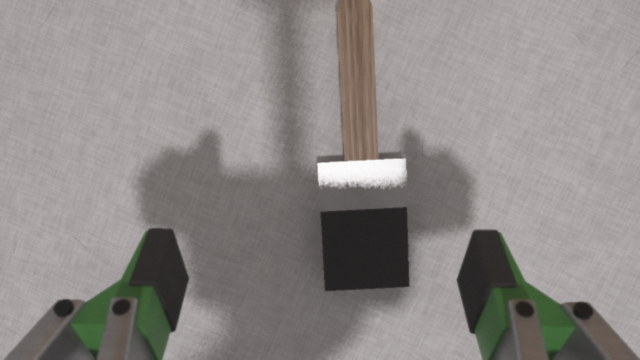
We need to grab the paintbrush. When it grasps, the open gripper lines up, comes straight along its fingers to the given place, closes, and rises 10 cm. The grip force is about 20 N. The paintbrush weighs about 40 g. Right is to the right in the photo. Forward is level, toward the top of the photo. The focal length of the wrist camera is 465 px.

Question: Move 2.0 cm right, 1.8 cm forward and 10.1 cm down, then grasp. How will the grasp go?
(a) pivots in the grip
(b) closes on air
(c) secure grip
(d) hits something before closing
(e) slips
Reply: c
